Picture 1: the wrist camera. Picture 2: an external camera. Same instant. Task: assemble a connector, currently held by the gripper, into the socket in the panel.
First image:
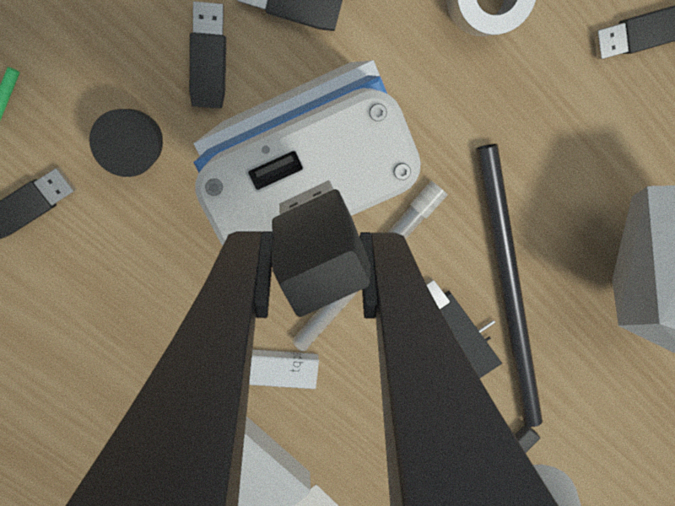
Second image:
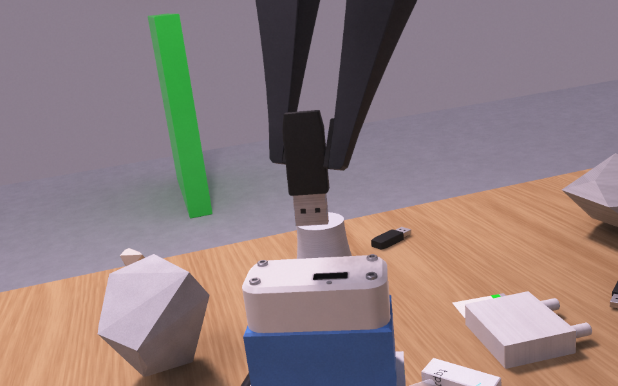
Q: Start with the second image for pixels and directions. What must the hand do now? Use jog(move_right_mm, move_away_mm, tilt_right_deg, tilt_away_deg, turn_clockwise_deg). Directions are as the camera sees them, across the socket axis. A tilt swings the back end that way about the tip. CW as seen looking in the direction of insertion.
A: jog(4.5, -6.8, -1, -6, 1)
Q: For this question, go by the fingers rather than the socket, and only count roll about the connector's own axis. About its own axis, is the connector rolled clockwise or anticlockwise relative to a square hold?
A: anticlockwise
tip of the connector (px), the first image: [308, 200]
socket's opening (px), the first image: [275, 170]
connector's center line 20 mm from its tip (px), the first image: [315, 233]
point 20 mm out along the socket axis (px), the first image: [272, 186]
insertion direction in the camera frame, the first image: [-0.07, -0.30, 0.95]
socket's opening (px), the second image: [330, 276]
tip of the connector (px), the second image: [312, 224]
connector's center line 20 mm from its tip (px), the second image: [307, 171]
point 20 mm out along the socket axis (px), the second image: [325, 225]
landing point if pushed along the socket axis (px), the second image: [317, 269]
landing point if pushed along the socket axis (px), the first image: [306, 184]
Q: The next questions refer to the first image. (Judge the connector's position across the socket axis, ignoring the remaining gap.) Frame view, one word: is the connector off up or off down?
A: down
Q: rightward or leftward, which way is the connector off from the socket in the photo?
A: rightward
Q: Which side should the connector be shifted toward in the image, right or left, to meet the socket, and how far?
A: Left, 7.4 mm
